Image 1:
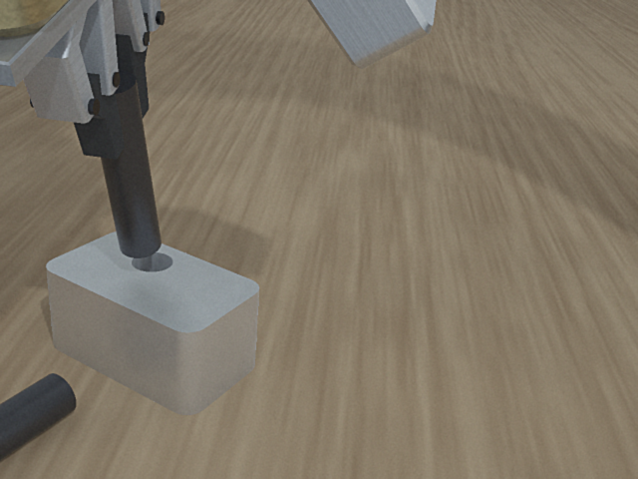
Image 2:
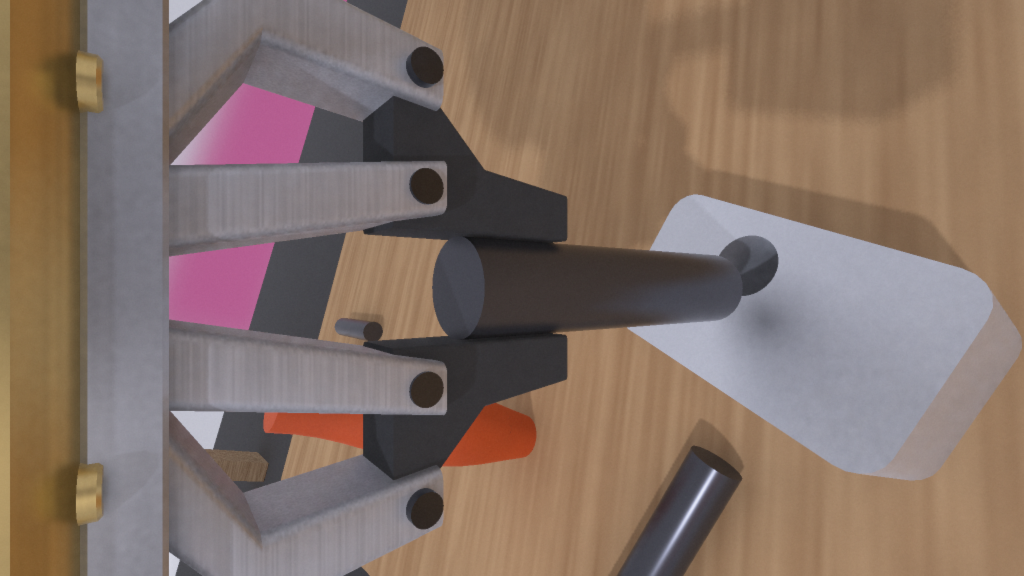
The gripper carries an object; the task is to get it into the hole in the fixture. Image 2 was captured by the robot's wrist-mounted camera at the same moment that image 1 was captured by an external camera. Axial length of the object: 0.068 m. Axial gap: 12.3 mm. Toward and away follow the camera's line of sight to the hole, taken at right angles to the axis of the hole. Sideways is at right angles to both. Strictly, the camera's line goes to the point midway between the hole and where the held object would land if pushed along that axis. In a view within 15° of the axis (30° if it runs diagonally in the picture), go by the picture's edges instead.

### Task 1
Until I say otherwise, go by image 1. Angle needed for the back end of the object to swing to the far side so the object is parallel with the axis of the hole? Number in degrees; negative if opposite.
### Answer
14

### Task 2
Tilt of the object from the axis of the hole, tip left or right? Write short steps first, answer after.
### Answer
Tip at (140, 244)
30 mm back along its center line: (128, 180)
If it were straight, that would be at (138, 168)
The difference has a component of 9.7 px left
At about 2.95 px/mm, that's 9.7 / 2.95 = 3.3 mm
Its back end leans asin(3.3 / 30) = 6° that way, so its tip points right
Final answer: Right

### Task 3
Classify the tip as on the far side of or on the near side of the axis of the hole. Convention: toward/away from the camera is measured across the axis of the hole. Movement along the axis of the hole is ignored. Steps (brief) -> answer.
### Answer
Image 1: tip at (140, 244), hole at (152, 261)
Image 2: tip at (710, 288), hole at (745, 265)
Let g be the gap along the axis, d the offset away from image 1's camera, and s the offset to the right in image 1
s ≈ -4.2 mm
In image 1 it looks 6.7 mm out along the axis: 0.88 g + 0.48 d = 6.7
In image 2 it looks 8.4 mm across the axis (down is positive): -0.6 d - 0.8 s = 8.4
Solving: g = 12.2 mm, d = -8.4 mm
Final answer: Near side
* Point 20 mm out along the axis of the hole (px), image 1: (151, 215)
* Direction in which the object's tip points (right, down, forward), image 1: [-0.03, 0.74, 0.67]
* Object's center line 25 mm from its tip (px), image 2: (642, 288)
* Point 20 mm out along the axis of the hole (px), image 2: (702, 239)
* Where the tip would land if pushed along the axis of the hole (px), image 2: (736, 301)
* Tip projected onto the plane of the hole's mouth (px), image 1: (141, 272)
